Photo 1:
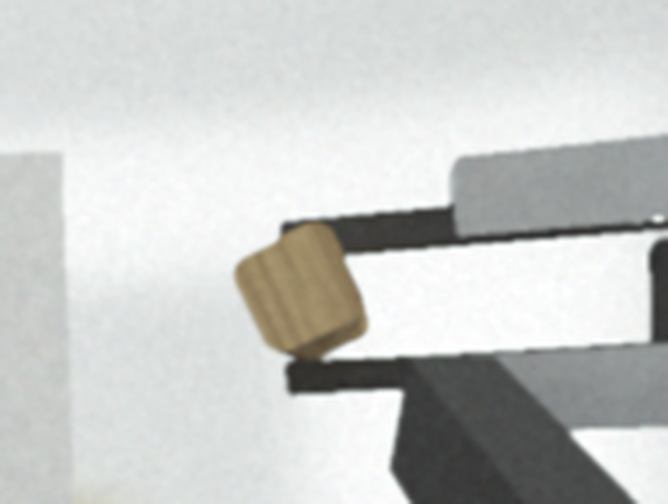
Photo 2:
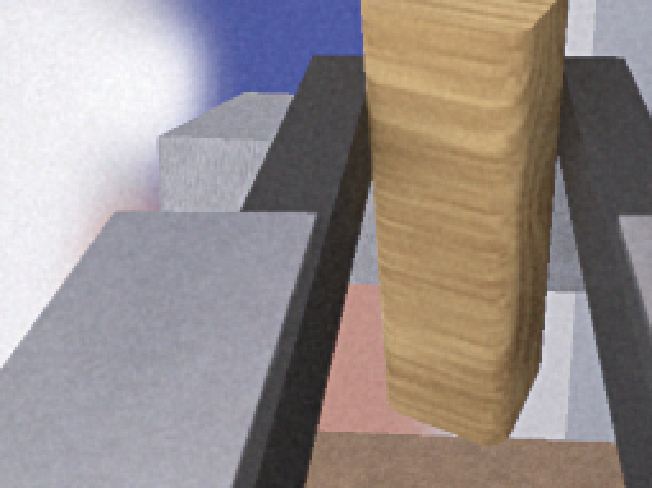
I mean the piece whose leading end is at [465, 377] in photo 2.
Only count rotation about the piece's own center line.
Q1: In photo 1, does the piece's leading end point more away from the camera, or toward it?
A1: toward
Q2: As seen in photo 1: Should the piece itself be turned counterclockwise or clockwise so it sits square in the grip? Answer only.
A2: clockwise
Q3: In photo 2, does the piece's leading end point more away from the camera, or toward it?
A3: away
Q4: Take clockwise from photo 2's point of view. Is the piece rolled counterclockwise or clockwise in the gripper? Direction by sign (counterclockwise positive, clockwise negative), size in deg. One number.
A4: -23
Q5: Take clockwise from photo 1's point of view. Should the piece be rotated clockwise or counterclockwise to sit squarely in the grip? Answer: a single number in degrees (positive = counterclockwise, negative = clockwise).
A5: -23
